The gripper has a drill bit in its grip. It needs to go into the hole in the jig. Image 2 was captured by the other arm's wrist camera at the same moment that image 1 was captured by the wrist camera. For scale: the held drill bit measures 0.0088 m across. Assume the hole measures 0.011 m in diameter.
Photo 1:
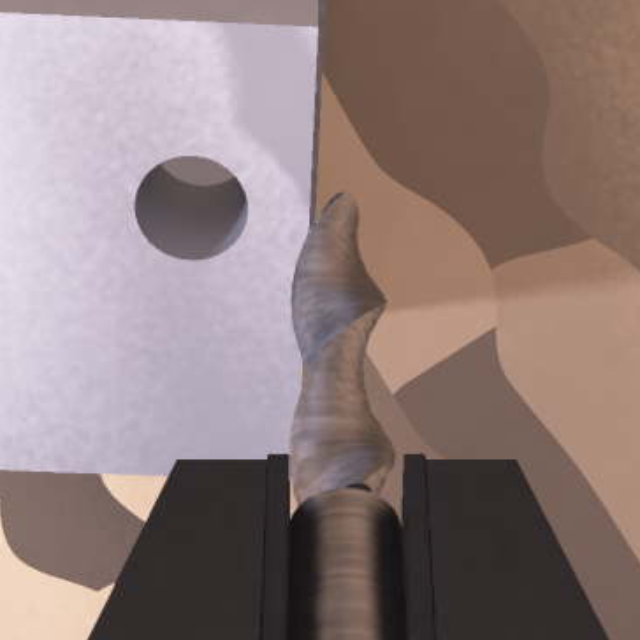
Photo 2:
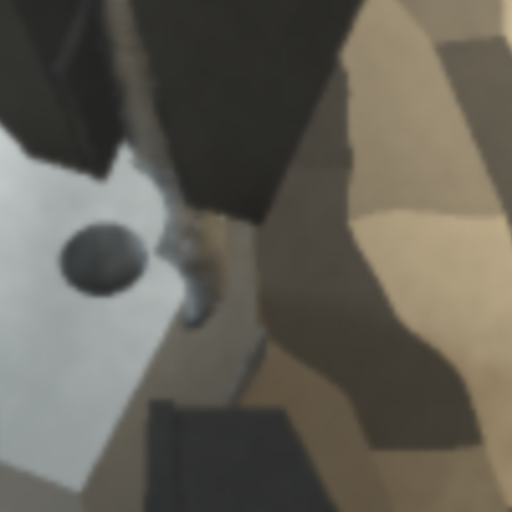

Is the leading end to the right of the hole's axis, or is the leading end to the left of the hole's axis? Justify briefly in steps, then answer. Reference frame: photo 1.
Leading end at (337, 229), hole at (191, 208)
Gap along the axis ≈ 0.8 mm
Pushed straight in, it lands at (337, 226)
Its miss has a component of 146.9 px to the right
Scale that way ≈ 10.3 px/mm
Offset = 146.9 / 10.3 = 14.3 mm
Answer: right

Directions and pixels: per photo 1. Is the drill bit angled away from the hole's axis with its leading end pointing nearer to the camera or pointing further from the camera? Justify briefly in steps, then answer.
Leading end at (337, 229)
50 mm back along its center line: (345, 583)
If it were straight, that would be at (341, 498)
The difference has a component of 88.8 px further from the camera
At about 11.35 px/mm, that's 88.8 / 11.35 = 7.8 mm
Its back end leans asin(7.8 / 50) = 9° that way, so its leading end points nearer to the camera
Answer: nearer

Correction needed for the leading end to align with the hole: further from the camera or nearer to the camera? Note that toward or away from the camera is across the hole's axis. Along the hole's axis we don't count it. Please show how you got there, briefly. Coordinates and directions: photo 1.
Photo 1: leading end at (337, 229), hole at (191, 208)
Photo 2: leading end at (204, 301), hole at (103, 259)
Let g be the gap along the axis, d the offset away from photo 1's camera, and s the offset to the right in photo 1
s ≈ 14.3 mm
In photo 1 it looks -0.3 mm out along the axis: 0.39 g + 0.92 d - 0.09 s = -0.3
In photo 2 it looks -6.7 mm out along the axis: 0.56 g - 0.69 d - 0.47 s = -6.7
Solving: g = 0.9 mm, d = 0.7 mm
Answer: nearer

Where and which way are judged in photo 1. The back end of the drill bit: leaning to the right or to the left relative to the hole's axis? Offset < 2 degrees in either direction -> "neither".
neither

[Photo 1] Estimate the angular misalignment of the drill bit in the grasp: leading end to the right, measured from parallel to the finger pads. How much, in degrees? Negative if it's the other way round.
-1
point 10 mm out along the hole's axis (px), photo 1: (184, 250)
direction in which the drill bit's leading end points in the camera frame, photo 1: [-0.01, -0.58, 0.81]
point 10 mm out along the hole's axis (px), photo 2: (97, 213)
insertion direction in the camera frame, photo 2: [0.10, 0.56, 0.83]
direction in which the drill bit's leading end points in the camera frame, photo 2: [0.15, 0.42, 0.89]
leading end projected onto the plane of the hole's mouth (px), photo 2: (204, 304)

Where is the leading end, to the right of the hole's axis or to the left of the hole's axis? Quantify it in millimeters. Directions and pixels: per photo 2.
11.7 mm right

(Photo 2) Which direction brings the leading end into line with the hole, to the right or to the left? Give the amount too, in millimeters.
11.7 mm left
